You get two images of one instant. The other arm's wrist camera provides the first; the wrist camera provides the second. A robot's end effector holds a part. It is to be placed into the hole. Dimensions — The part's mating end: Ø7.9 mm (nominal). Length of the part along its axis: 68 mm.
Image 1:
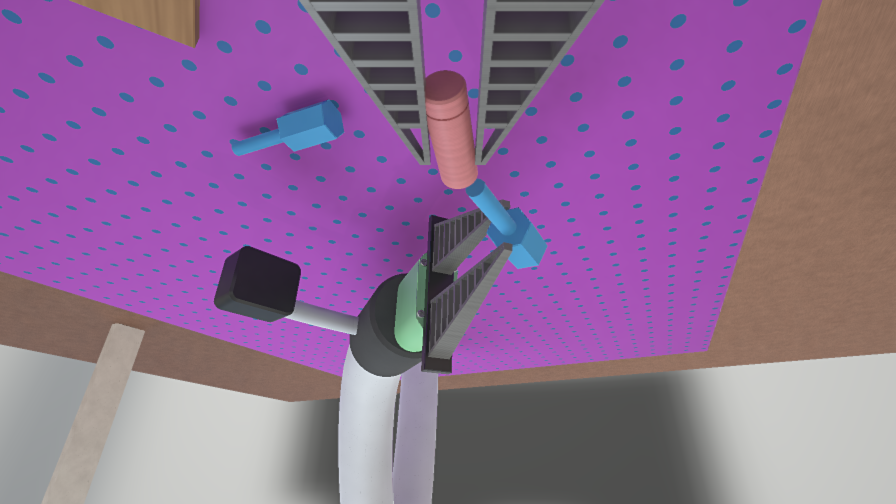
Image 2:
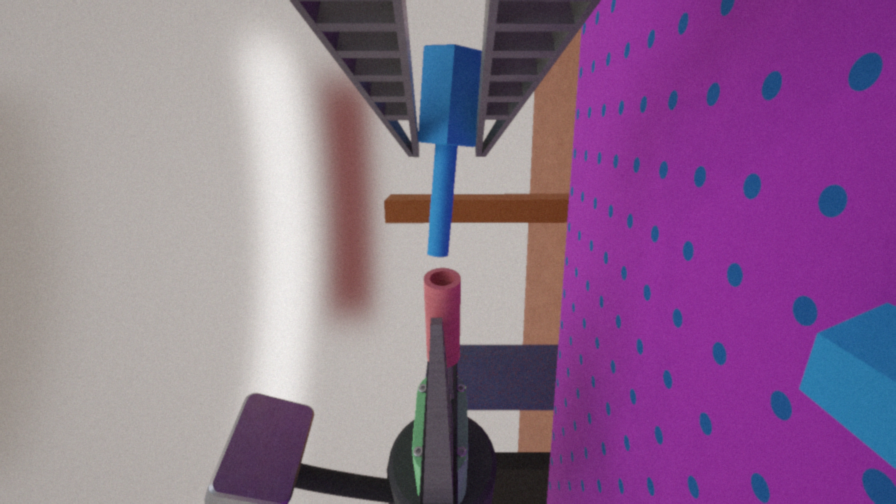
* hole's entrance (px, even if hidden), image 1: (459,173)
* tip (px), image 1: (475,187)
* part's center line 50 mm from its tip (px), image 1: (515,236)
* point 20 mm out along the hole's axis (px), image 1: (465,204)
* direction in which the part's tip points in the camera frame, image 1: [-0.43, -0.34, -0.84]
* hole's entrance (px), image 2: (442,278)
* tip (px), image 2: (437,254)
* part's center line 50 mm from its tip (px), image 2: (449,110)
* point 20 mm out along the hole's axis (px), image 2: (441,230)
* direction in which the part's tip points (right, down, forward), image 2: [-0.09, 0.96, 0.25]
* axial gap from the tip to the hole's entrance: 7.0 mm
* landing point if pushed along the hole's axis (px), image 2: (438,270)
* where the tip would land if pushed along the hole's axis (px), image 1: (473,176)
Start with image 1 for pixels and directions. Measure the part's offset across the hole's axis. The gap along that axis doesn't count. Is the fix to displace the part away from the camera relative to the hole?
Yes
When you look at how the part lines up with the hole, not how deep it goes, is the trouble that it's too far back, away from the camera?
No
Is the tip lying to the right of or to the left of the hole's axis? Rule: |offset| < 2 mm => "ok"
right
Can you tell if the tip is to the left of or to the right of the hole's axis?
right
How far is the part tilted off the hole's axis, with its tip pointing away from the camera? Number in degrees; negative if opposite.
-3
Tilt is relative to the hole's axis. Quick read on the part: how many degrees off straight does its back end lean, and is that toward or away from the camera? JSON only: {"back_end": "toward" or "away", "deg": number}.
{"back_end": "away", "deg": 3}
